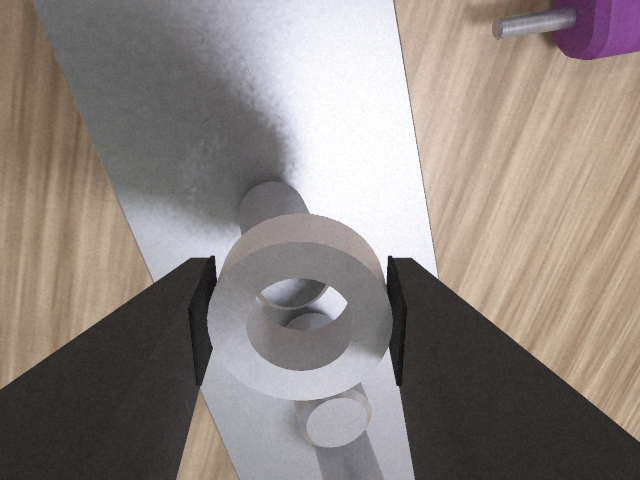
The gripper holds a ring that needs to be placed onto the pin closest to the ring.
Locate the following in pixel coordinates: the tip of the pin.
(293, 275)

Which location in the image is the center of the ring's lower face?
(302, 289)

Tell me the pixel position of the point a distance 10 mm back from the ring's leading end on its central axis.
(300, 320)

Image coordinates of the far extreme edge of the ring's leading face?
(323, 355)

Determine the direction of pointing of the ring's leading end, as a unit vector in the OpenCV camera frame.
[0.00, -0.40, 0.92]

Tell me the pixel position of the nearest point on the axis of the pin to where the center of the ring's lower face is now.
(297, 287)

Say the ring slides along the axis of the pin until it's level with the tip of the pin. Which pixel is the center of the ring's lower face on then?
(298, 277)

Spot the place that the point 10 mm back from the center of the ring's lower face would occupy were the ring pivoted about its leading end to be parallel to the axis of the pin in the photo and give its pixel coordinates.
(313, 320)

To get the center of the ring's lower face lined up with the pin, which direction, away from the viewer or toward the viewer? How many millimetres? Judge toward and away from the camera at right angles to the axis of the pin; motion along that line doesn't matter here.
0.7 mm toward

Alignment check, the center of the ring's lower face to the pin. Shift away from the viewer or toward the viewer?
Toward

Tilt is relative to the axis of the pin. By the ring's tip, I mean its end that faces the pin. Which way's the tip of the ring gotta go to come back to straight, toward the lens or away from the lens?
Toward

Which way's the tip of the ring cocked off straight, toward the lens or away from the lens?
Away
